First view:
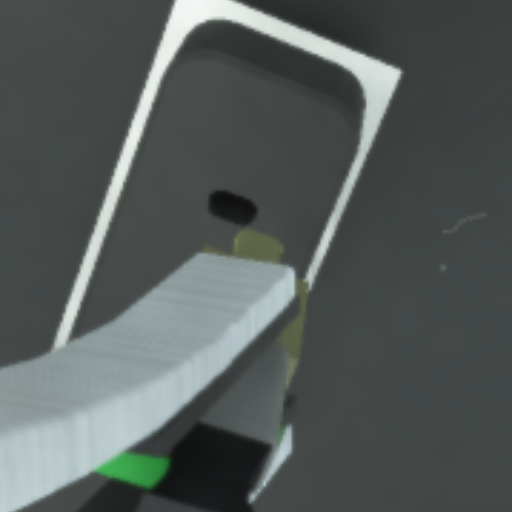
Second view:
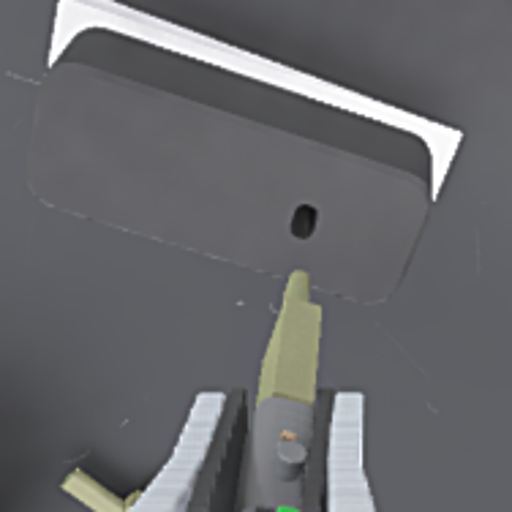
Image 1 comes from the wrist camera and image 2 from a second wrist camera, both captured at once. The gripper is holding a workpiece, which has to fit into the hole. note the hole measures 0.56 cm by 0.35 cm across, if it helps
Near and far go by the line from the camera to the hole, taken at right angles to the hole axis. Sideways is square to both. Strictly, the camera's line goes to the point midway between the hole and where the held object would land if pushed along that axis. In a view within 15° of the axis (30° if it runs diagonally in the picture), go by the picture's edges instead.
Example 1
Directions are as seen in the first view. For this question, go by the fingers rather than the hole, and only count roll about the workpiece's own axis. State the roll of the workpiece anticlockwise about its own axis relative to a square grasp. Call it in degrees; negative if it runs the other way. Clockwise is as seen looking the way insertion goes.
-19
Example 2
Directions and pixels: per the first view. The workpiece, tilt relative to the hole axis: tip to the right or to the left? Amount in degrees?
Left, 1°
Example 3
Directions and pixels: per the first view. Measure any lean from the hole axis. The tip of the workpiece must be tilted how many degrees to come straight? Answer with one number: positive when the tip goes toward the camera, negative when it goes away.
+2°
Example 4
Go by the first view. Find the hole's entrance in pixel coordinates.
(232, 207)
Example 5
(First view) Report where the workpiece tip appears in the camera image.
(258, 244)
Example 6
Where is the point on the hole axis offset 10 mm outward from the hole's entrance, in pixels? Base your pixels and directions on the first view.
(220, 241)
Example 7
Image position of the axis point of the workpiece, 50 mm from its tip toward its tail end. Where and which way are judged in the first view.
(206, 475)
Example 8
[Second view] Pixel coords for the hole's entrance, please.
(304, 222)
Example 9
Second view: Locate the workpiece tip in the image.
(297, 285)
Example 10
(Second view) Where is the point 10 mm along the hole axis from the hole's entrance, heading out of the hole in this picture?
(297, 258)
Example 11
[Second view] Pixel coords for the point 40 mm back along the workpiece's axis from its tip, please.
(272, 496)
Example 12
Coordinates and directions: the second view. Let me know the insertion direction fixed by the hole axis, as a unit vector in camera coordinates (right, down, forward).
[0.03, -0.58, 0.81]
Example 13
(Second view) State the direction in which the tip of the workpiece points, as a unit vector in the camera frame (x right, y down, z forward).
[0.00, -0.60, 0.80]
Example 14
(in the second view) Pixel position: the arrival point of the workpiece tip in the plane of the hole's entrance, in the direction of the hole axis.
(304, 246)
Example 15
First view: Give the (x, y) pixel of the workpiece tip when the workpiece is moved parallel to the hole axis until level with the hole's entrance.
(268, 210)
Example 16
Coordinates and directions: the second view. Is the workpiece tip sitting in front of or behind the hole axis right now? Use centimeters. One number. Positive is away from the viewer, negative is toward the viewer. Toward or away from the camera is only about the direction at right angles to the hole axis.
0.4
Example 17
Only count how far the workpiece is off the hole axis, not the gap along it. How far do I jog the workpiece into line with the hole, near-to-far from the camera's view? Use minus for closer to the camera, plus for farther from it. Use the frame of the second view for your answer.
-4 mm
